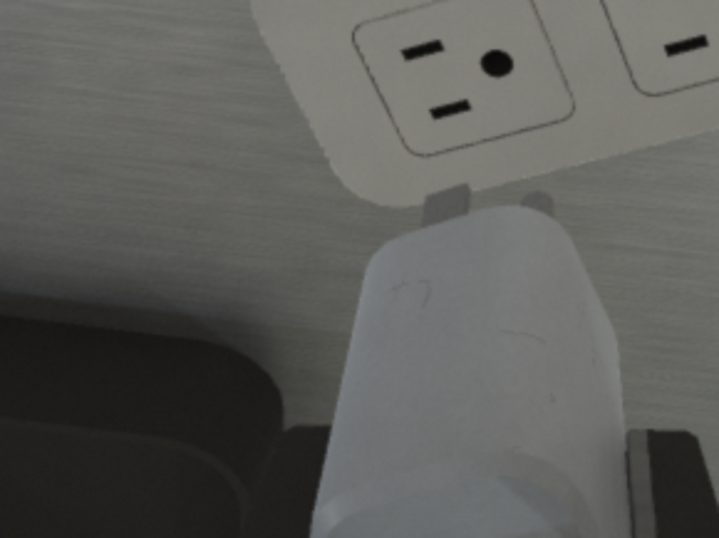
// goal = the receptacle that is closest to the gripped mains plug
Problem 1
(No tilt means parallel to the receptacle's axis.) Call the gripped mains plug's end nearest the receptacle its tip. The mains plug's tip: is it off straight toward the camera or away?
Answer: Away, by 2°.
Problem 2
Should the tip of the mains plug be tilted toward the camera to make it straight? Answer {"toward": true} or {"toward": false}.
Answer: {"toward": true}
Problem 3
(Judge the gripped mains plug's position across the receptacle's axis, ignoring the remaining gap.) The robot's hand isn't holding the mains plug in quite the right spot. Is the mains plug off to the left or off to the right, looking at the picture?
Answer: It's off to the right.
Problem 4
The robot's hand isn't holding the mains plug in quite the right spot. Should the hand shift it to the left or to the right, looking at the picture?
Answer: It should shift it to the left.
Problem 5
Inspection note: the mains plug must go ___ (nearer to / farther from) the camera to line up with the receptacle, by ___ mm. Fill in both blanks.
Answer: Nearer to, 1 mm
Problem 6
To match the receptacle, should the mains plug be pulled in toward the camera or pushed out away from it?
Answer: Pulled in
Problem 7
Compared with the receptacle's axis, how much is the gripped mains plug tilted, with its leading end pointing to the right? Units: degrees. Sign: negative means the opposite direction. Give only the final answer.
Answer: -3
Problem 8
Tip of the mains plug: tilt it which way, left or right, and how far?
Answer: 3° to the right
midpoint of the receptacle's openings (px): (464, 72)
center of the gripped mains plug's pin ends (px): (498, 214)
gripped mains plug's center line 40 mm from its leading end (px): (482, 490)
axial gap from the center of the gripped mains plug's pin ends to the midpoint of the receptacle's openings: 30 mm
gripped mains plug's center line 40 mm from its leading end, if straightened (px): (463, 496)
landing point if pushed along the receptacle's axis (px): (515, 84)
